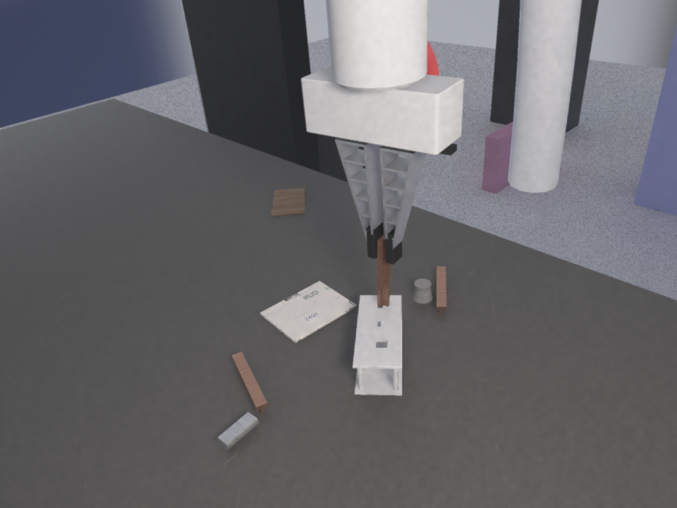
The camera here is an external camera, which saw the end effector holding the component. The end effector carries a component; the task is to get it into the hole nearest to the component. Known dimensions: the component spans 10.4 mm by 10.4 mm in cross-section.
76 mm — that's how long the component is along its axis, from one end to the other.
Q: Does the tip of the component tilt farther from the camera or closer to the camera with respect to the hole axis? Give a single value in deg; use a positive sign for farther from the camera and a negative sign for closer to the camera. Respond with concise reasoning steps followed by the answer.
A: If it were straight, the component would be seen about 52° from end-on
It's seen about 52° from end-on
Its top leans 52 - 52 = 0°
Answer: 0
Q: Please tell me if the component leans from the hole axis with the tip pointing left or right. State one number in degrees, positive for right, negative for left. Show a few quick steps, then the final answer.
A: Tip at (384, 304)
50 mm back along its center line: (384, 262)
If it were straight, that would be at (382, 262)
The difference has a component of 1.9 px right
At about 1.06 px/mm, that's 1.9 / 1.06 = 1.8 mm
Its top leans asin(1.8 / 50) = 2° that way, so its tip points left
Answer: -2
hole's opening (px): (383, 304)
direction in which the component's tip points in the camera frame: [0.04, 0.84, 0.54]
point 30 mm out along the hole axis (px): (382, 279)
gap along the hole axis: 0.3 mm
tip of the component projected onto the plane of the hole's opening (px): (384, 304)
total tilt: 2°
